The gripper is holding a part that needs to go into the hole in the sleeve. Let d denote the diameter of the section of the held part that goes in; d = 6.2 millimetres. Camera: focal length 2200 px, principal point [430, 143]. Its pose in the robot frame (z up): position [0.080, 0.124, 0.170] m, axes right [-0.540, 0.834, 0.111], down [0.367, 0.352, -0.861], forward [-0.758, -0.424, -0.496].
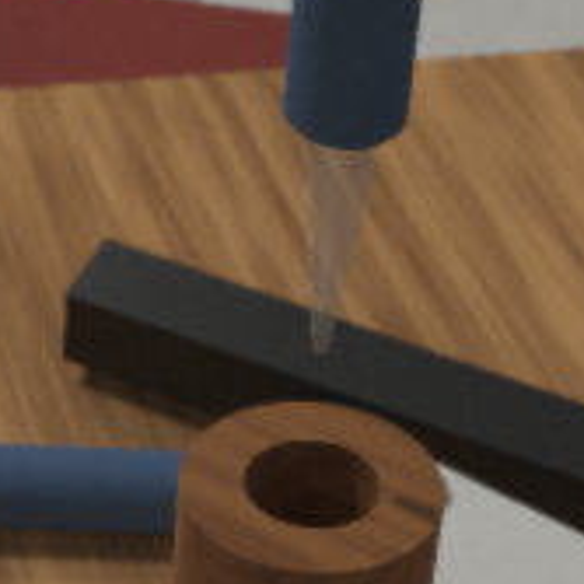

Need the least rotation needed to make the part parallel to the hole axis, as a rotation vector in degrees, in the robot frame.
[0, 0, 0]
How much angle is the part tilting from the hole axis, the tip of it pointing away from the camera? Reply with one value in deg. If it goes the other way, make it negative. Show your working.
If it were straight, the part would be seen about 55° from end-on
It's seen about 55° from end-on
Its rear end leans 55 - 55 = 0°
Answer: 0
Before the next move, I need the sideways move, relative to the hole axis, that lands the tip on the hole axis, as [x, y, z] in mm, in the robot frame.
[1.9, 1.8, 0.0]
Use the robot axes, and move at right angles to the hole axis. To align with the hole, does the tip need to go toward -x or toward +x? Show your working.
Move to the right ≈ 0.6 mm, along [-0.53, 0.85, 0.00]
Move further from the camera ≈ -2.5 mm, along [-0.85, -0.53, 0.00]
x: 0.6 × -0.53 + -2.5 × -0.85 = 1.8 mm
Answer: +x
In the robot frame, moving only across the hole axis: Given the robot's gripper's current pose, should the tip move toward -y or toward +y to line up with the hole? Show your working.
Move to the right ≈ 0.6 mm, along [-0.53, 0.85, 0.00]
Move further from the camera ≈ -2.5 mm, along [-0.85, -0.53, 0.00]
y: 0.6 × 0.85 + -2.5 × -0.53 = 1.8 mm
Answer: +y
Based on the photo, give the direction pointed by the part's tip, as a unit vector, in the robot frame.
[0.00, 0.00, -1.00]
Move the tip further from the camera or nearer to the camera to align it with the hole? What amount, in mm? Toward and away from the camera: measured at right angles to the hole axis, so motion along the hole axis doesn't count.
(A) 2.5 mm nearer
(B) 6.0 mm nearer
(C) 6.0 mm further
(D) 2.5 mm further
A
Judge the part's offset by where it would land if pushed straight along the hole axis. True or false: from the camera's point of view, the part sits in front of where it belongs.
False
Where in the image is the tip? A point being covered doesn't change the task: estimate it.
[320, 349]
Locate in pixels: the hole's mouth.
[312, 483]
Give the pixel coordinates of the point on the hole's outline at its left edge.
[243, 476]
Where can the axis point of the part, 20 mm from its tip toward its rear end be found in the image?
[342, 139]
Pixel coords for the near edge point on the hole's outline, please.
[308, 528]
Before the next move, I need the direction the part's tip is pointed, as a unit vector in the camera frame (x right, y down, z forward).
[-0.11, 0.86, 0.50]
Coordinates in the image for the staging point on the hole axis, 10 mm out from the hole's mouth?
[323, 387]
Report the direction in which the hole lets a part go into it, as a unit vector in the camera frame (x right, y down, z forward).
[-0.11, 0.86, 0.50]
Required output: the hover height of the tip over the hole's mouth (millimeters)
11.9 mm
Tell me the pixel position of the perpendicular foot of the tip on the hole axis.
[325, 367]
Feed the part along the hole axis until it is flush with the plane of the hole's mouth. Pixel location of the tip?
[308, 463]
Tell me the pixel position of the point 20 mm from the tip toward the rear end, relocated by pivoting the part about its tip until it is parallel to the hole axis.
[342, 139]
